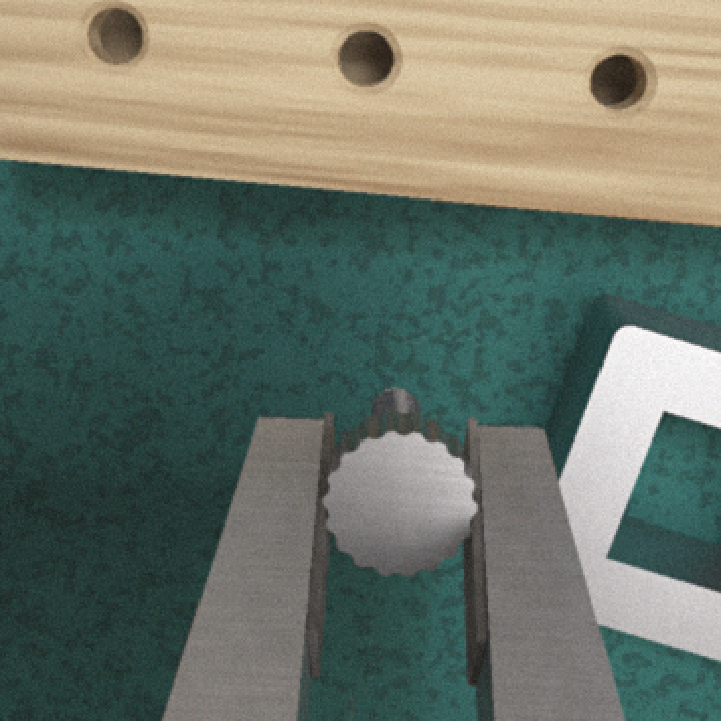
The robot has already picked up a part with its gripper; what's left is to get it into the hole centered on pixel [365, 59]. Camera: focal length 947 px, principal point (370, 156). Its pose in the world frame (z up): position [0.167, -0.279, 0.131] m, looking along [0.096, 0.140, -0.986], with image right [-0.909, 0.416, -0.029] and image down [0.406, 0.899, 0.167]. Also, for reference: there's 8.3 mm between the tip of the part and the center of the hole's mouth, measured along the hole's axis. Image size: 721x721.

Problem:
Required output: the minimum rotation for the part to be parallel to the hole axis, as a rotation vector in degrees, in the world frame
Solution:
[-2, 2, 0]

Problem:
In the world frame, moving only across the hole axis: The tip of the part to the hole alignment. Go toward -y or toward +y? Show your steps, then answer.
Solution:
Move to the right ≈ -3.8 mm, along [-0.91, 0.42, 0.00]
Move toward the bottom of the picture ≈ -40.5 mm, along [0.42, 0.91, 0.00]
y: -3.8 × 0.42 + -40.5 × 0.91 = -38.5 mm
Answer: -y

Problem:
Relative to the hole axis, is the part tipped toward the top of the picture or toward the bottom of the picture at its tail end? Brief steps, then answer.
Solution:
Leading end at (395, 410)
20 mm back along its center line: (399, 490)
If it were straight, that would be at (394, 499)
The difference has a component of 8.8 px toward the top of the picture
At about 9.59 px/mm, that's 8.8 / 9.59 = 0.9 mm
Its tail end leans asin(0.9 / 20) = 3° that way, so its leading end points toward the bottom of the picture
Answer: Up

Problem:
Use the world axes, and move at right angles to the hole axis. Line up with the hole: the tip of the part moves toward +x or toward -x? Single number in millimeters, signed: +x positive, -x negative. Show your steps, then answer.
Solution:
Move to the right ≈ -3.8 mm, along [-0.91, 0.42, 0.00]
Move toward the bottom of the picture ≈ -40.5 mm, along [0.42, 0.91, 0.00]
x: -3.8 × -0.91 + -40.5 × 0.42 = -13.6 mm
Answer: -13.6

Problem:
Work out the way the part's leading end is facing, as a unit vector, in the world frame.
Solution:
[0.04, 0.03, -1.00]

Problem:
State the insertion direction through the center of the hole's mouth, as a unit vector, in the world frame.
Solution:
[0.00, 0.00, -1.00]

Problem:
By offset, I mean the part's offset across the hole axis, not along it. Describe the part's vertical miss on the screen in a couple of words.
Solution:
Too far down

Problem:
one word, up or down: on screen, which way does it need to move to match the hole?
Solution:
up
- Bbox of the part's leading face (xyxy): [371, 386, 420, 434]
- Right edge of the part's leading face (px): (420, 410)
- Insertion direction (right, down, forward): [0.03, -0.17, 0.99]
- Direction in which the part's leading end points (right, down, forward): [0.01, -0.12, 0.99]
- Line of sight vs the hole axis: 4 deg
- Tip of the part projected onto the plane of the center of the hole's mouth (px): (395, 382)
